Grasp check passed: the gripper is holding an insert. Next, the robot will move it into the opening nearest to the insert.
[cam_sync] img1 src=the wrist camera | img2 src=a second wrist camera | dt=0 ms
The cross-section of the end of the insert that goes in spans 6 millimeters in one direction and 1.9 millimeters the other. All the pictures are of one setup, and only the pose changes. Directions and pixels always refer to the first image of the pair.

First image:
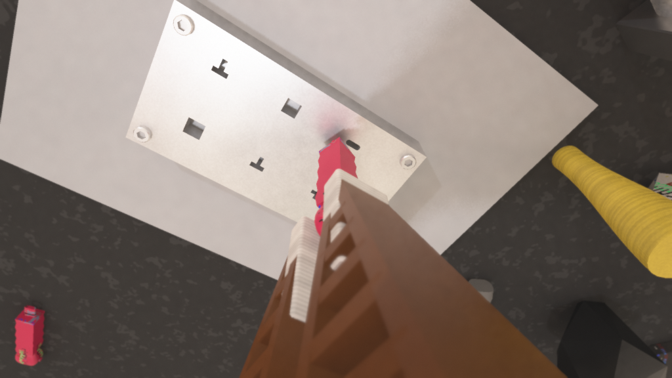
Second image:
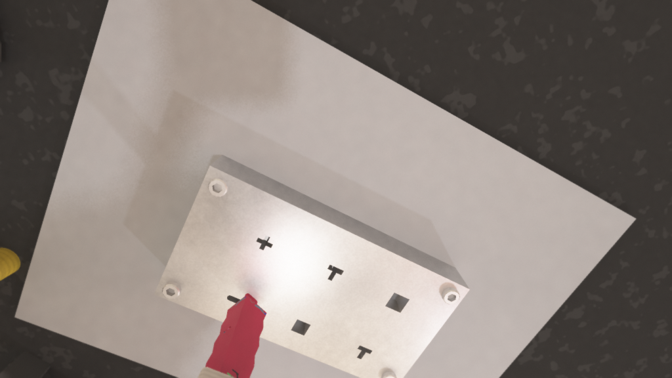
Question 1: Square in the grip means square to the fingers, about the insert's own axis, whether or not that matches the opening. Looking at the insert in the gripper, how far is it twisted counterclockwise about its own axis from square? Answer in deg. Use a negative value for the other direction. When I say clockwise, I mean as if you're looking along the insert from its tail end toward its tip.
-21

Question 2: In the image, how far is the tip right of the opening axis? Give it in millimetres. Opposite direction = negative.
-6.5

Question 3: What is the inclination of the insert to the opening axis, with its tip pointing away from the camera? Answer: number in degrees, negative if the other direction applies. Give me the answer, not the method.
0

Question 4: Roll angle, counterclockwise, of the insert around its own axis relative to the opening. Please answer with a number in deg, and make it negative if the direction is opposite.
-21

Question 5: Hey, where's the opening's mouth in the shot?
(353, 145)

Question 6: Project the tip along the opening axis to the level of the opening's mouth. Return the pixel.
(336, 145)

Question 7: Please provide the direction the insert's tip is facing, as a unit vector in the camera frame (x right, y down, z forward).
[0.01, -0.52, 0.85]

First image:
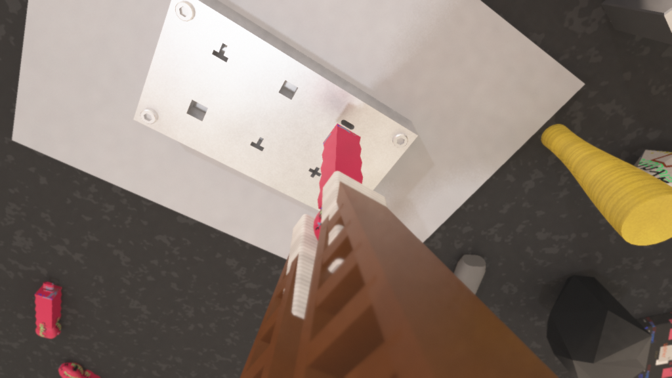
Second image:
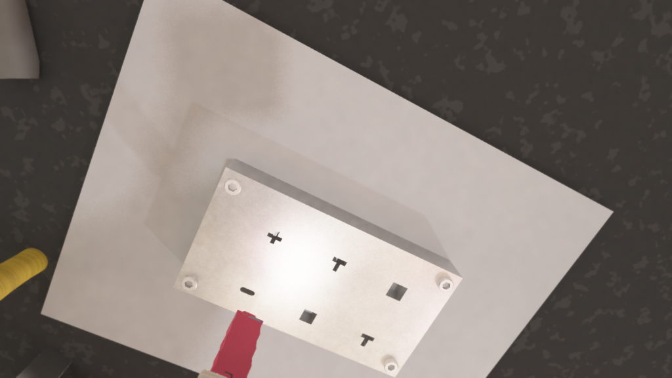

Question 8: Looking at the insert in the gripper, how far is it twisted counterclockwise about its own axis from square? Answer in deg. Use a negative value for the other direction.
0

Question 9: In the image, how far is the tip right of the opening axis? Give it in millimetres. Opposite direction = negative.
-2.4

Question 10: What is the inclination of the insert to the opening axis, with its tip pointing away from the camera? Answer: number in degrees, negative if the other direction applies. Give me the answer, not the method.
-6

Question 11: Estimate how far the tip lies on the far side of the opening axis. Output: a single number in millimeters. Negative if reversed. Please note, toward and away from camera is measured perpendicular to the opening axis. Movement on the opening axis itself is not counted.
-3.3

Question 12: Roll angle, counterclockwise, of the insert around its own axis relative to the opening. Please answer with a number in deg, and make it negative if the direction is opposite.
-1

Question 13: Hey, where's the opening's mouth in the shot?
(347, 124)

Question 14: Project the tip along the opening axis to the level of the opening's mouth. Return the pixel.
(341, 117)

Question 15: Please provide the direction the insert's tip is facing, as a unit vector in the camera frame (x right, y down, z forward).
[0.04, -0.63, 0.77]

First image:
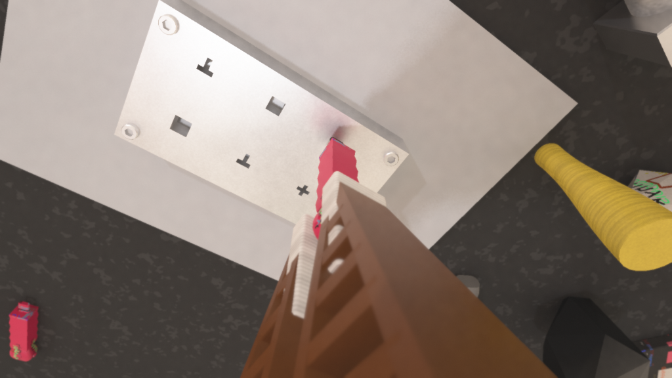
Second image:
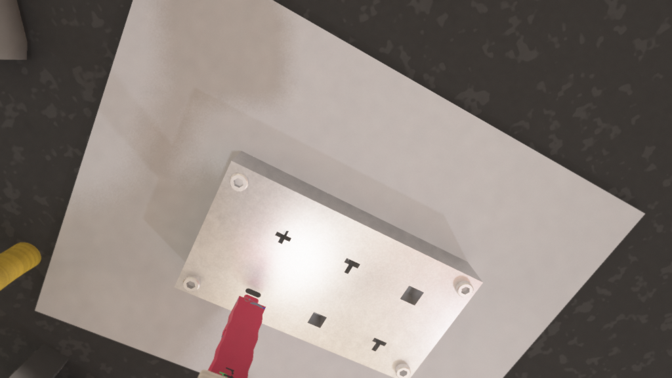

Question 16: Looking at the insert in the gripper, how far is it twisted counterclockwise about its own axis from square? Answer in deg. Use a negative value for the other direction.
0

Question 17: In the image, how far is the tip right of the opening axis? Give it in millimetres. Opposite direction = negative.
0.0

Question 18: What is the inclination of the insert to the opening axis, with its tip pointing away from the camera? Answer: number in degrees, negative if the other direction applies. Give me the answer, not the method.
0

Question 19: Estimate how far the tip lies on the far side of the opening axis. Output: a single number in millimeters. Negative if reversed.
0.0

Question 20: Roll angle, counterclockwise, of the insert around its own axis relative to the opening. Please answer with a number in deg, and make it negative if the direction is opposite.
0

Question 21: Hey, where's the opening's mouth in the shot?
(336, 142)

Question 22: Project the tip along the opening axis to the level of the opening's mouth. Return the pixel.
(336, 142)

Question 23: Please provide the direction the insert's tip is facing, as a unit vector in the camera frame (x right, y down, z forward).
[0.01, -0.52, 0.85]

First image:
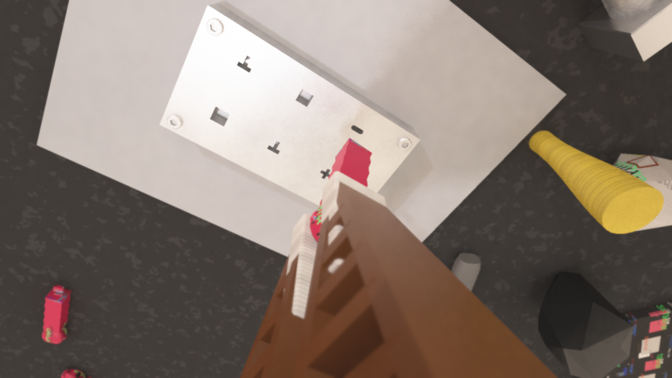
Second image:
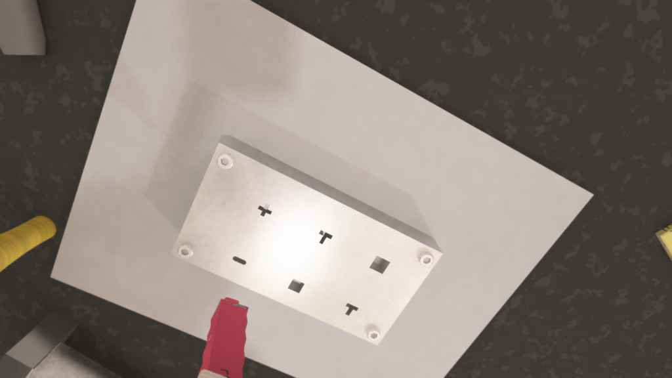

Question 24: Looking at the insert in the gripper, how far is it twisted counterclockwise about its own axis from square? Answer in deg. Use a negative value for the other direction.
0

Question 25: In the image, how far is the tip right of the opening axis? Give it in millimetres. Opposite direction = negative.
-2.2

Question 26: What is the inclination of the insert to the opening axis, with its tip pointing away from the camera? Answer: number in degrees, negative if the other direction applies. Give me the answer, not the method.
3

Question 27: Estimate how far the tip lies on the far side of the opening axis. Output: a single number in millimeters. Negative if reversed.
-3.5

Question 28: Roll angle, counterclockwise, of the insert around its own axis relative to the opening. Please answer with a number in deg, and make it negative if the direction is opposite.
0

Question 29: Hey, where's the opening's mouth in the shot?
(357, 129)

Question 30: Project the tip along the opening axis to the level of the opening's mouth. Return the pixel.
(351, 123)

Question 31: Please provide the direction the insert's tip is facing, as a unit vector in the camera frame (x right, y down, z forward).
[0.16, -0.50, 0.85]

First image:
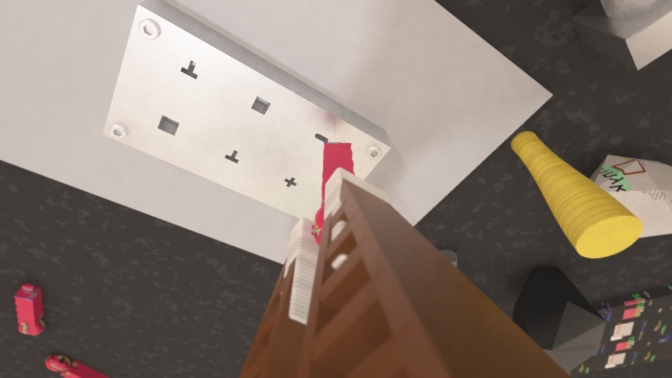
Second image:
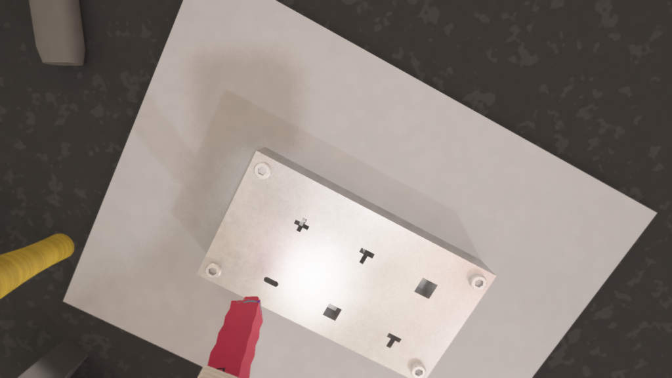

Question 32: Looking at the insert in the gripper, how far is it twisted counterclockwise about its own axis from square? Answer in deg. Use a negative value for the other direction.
30

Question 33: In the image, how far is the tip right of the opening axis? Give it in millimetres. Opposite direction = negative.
6.1

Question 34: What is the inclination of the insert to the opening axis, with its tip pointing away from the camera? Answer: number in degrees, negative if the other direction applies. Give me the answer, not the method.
7

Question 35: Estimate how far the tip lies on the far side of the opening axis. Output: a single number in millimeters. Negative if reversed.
-1.6

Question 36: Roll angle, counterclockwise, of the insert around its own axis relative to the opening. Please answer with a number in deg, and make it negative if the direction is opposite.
30

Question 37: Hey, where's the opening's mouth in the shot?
(321, 138)

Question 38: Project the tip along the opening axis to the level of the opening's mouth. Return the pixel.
(335, 134)

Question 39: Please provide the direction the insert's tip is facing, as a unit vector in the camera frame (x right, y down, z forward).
[0.01, -0.52, 0.85]

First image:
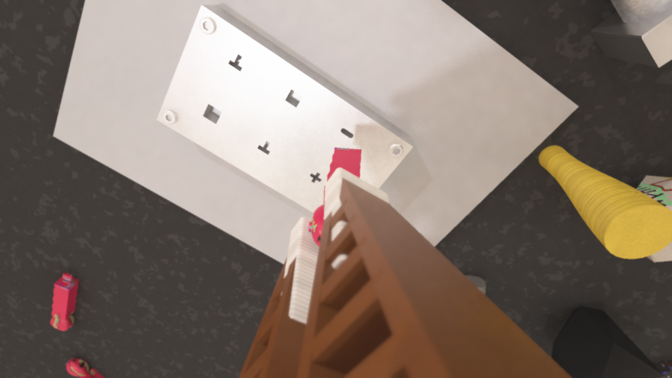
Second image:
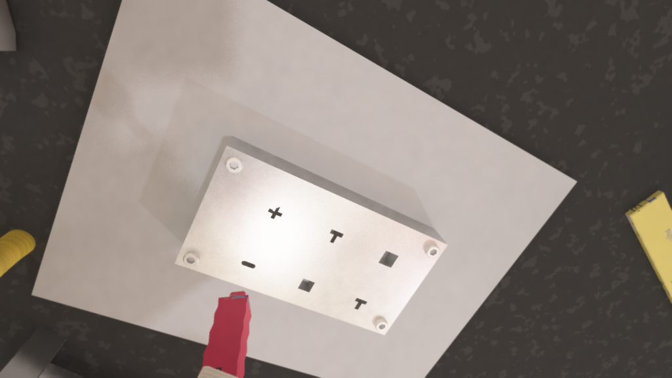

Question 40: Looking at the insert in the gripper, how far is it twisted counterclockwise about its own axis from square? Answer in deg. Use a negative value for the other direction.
30

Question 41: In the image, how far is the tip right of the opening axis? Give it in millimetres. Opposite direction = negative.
2.0

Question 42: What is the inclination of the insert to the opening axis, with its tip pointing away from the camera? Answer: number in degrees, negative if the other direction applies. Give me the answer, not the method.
0

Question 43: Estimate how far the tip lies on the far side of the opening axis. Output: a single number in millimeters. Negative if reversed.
0.9

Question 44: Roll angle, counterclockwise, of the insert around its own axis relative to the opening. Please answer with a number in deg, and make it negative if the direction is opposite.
30

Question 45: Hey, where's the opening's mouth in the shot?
(347, 133)

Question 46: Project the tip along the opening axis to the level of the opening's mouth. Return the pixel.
(351, 135)

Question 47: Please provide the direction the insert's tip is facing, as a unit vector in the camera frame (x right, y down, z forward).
[0.11, -0.46, 0.88]
